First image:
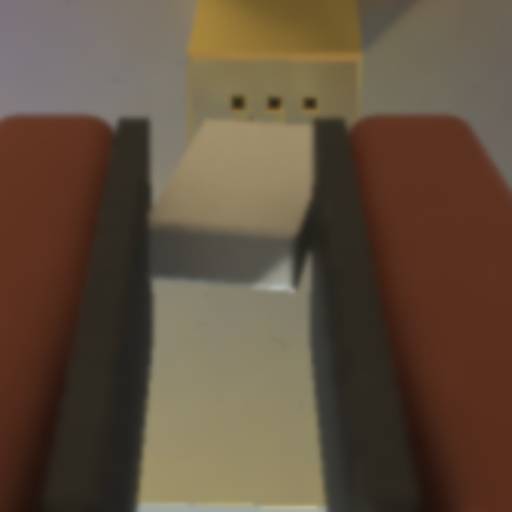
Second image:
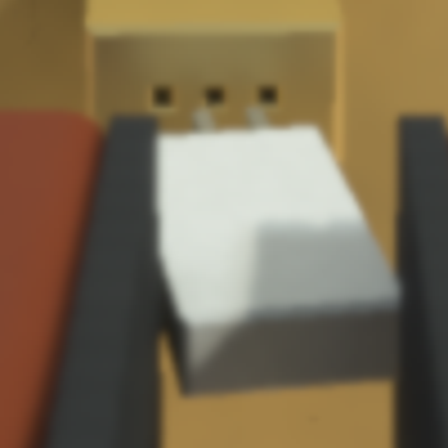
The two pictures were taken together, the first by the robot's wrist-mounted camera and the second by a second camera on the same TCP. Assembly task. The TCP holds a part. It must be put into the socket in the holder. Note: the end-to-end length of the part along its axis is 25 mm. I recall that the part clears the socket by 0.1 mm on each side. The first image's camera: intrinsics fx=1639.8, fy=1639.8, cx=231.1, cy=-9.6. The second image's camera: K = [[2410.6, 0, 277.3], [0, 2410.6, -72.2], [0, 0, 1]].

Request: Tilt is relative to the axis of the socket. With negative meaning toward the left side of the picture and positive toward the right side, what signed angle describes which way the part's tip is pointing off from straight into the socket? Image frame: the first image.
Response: +8°
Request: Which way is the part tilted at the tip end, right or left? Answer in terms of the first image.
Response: Right
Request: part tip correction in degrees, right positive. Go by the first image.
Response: -8
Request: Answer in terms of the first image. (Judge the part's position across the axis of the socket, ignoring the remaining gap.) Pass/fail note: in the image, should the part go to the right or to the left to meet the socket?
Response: To the left
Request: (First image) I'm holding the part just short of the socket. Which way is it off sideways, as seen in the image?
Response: Right.
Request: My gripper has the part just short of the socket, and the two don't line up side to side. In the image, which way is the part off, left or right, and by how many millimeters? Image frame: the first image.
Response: Right, 0.7 mm
